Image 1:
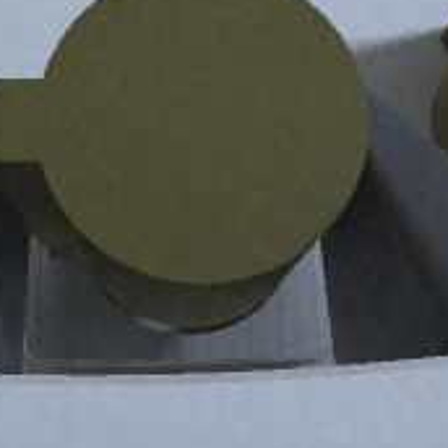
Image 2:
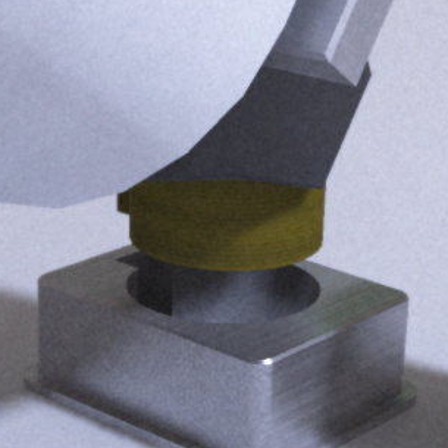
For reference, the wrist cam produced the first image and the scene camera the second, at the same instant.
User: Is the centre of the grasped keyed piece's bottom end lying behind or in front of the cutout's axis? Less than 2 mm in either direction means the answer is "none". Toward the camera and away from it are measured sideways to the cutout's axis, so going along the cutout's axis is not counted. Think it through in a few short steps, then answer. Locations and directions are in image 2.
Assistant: Leading end at [226, 236], cutout at [223, 285]
Gap along the axis ≈ 6.9 mm
Pushed straight in, it lands at [224, 285]
Its miss has a component of 0.4 px away from the viewer
Scale that way ≈ 2.78 px/mm
Offset = 0.4 / 2.78 = 0.1 mm
Answer: none
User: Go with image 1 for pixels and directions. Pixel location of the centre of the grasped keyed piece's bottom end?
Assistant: [190, 217]
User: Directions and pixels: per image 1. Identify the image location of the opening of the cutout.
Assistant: [188, 229]
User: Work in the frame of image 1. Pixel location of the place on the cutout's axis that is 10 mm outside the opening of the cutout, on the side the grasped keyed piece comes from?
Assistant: [190, 213]
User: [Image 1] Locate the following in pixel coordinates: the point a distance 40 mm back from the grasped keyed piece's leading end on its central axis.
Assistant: [202, 120]
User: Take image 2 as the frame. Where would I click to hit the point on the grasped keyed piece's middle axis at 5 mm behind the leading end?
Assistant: [227, 199]
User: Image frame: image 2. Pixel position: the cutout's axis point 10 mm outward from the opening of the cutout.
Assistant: [226, 213]
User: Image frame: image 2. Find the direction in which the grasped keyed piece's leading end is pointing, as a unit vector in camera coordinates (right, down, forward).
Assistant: [-0.05, 0.93, 0.36]
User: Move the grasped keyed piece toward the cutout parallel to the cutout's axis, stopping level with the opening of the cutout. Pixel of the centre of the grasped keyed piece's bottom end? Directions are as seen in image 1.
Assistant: [188, 227]
